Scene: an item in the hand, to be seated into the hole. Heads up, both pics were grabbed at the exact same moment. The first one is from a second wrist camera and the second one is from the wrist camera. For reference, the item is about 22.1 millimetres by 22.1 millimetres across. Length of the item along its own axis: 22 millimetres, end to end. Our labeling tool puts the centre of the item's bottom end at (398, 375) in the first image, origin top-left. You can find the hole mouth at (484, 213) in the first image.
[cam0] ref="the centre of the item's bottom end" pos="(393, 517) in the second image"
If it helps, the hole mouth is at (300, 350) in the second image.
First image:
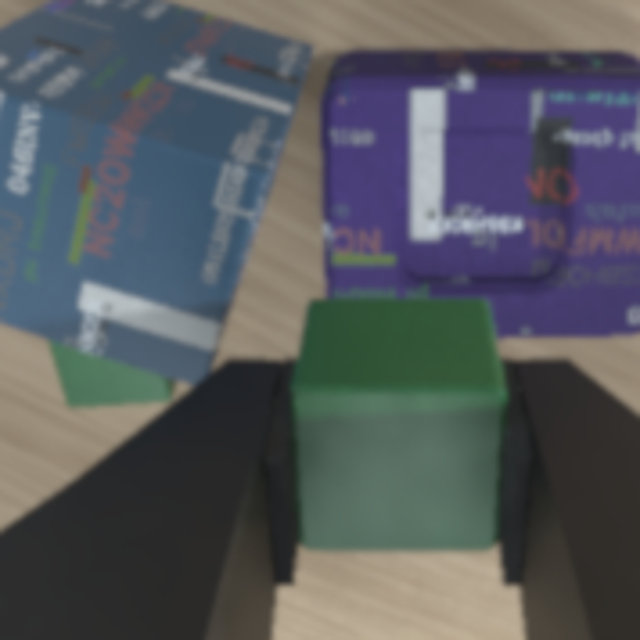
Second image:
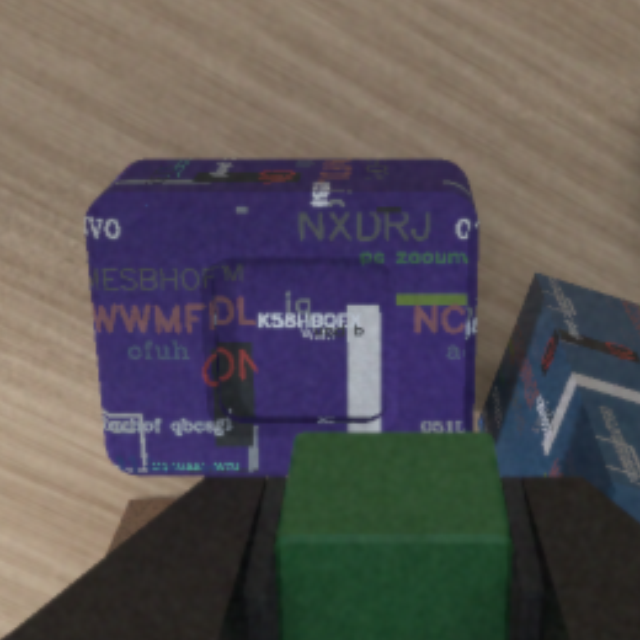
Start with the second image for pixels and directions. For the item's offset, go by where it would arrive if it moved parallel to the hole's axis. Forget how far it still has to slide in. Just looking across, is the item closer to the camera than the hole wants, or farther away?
closer
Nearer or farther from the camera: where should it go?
farther
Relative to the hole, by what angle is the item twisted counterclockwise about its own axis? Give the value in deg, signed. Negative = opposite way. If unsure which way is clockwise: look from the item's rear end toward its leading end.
0
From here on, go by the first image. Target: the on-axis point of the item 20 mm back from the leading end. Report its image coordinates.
(398, 468)
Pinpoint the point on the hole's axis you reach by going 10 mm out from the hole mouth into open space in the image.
(489, 236)
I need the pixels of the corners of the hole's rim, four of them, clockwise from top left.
(404, 136), (567, 137), (558, 285), (404, 286)
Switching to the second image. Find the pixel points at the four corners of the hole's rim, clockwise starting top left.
(209, 267), (387, 267), (387, 427), (218, 427)
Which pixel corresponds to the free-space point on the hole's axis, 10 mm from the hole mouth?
(295, 376)
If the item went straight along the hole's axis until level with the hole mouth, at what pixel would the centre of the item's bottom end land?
(393, 341)
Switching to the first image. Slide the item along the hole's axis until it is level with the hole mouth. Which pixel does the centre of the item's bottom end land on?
(398, 221)
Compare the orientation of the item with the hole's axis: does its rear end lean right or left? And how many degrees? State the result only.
0 degrees
